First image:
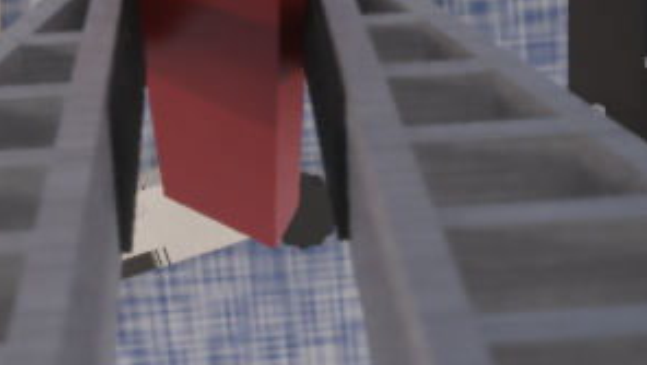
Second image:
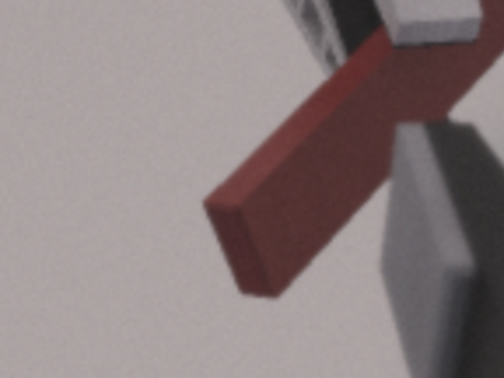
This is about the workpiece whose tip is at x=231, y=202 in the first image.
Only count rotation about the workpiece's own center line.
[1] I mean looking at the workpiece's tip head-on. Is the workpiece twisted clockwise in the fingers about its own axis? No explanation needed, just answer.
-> No

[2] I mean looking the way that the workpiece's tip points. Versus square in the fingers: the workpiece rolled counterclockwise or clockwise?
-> Clockwise

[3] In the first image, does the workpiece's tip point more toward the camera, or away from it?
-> Away
